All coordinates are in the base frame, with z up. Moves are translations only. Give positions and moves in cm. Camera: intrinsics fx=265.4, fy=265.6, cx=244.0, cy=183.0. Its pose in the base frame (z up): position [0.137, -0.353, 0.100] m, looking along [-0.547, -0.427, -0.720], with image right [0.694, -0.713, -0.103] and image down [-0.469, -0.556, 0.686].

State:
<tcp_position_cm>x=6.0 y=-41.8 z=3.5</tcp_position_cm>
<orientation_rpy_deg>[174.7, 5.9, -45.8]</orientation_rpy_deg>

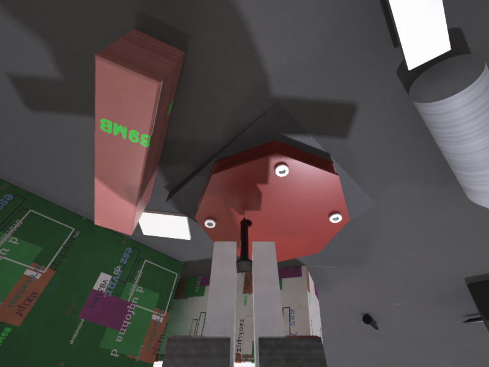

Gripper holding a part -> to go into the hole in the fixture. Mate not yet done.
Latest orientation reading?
[174.7, 5.9, -45.8]

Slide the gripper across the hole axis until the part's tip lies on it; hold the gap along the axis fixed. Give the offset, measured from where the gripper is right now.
x=-0.3 y=-0.5 z=0.0
